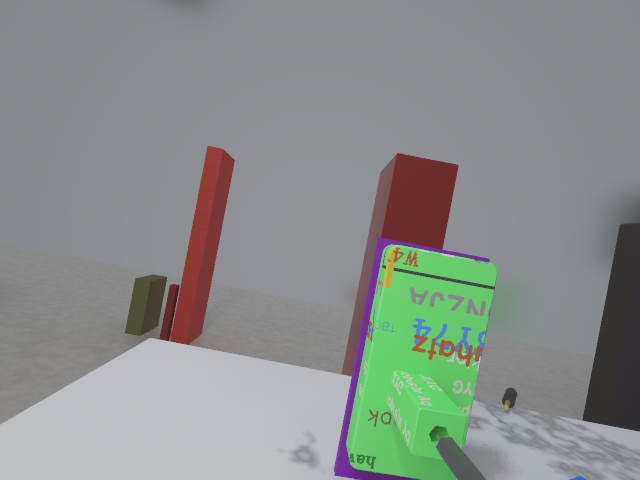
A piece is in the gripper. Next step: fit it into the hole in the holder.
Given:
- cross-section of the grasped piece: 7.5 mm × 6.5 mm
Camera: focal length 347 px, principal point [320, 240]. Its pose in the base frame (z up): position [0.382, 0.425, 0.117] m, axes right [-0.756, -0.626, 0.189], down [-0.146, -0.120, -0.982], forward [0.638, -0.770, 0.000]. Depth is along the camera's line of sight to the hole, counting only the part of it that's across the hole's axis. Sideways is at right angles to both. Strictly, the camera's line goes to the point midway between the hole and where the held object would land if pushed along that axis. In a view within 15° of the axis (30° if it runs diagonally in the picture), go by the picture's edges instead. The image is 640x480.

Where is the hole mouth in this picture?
[439, 435]

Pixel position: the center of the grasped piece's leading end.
[445, 445]

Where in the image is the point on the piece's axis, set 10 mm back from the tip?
[460, 464]

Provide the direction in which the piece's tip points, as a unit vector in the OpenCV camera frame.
[-0.10, -0.02, 0.99]

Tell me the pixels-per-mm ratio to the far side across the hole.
2.6

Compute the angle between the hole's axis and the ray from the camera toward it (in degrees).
36

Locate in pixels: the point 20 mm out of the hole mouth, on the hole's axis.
[464, 472]

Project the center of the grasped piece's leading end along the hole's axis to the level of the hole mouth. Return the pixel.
[437, 434]

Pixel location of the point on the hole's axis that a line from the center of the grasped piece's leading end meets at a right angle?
[447, 446]

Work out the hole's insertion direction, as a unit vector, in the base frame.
[0.68, -0.74, 0.00]

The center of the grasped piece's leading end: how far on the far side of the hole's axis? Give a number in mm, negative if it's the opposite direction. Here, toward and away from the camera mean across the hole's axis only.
-1

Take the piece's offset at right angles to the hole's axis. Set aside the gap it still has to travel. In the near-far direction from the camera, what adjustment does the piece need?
Move it farther from the camera.

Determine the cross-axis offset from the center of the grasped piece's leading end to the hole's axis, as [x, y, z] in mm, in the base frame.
[-0.4, -0.4, -0.3]

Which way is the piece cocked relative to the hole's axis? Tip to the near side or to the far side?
Near side

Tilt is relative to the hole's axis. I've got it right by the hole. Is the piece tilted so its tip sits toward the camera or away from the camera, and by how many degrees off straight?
Tip toward the camera, 2°

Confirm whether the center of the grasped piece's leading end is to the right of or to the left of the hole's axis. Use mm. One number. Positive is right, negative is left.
0

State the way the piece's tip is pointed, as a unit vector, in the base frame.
[0.72, -0.70, 0.00]

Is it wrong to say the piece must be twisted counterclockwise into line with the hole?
Yes

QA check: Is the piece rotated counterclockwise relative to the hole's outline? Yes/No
Yes

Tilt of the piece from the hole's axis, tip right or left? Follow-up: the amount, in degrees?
2° left

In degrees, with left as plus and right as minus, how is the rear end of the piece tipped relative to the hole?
-2°
